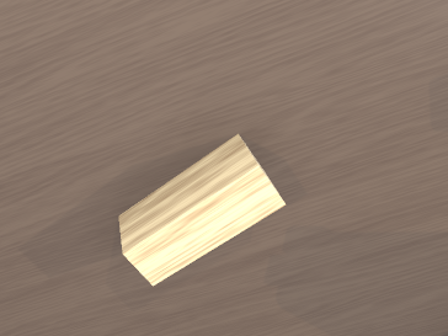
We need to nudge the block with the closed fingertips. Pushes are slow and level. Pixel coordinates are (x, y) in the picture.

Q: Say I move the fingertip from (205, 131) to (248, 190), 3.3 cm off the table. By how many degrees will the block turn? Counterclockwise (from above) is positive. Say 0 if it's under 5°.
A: -29
